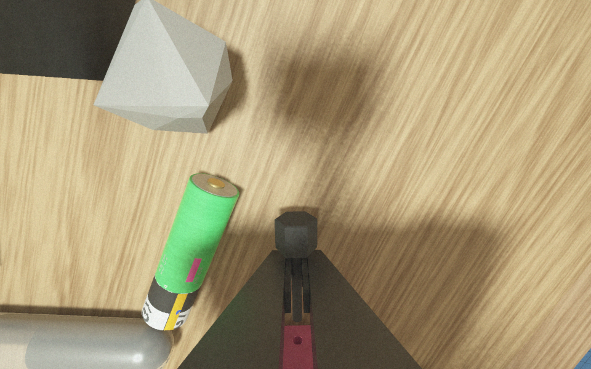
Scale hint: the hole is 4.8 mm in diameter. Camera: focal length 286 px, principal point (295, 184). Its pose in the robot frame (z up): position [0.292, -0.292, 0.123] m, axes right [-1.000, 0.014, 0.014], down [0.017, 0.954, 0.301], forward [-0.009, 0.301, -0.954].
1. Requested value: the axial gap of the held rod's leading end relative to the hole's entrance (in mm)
12 mm

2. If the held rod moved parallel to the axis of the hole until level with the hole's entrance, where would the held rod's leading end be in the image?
(297, 340)

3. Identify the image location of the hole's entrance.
(297, 340)

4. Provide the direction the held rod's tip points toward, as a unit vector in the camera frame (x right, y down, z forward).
[0.01, 0.95, 0.30]

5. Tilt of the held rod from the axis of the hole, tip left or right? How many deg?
0 deg

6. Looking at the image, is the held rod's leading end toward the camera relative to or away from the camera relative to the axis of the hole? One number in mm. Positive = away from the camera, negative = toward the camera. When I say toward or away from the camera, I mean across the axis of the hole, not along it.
0

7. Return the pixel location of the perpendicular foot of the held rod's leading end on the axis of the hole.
(297, 318)

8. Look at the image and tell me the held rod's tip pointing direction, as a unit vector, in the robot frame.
[0.00, 1.00, 0.00]

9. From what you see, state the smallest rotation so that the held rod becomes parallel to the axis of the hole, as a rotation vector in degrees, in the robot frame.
[0, 0, 0]

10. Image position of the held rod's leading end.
(297, 318)

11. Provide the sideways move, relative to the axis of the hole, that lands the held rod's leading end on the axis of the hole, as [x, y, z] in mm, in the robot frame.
[0.0, 0.0, 0.0]

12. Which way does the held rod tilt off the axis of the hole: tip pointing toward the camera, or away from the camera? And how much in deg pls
0 deg

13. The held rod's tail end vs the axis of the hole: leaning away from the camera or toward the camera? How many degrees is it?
0 deg

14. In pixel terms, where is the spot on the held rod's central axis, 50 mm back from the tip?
(295, 220)

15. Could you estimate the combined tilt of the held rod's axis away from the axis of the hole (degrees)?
0 deg
